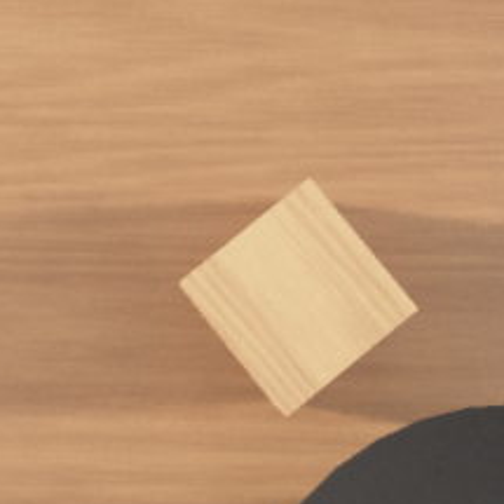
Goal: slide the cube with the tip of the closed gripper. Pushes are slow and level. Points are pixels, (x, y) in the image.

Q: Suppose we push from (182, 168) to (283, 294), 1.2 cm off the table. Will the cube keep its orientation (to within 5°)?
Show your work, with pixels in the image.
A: In the image, it goes mostly down.
The center of mass is at (289, 297).
The push's line passes through the center of mass.
Pushing down, through the center of mass, slides it with almost no turn.
Answer: Yes.
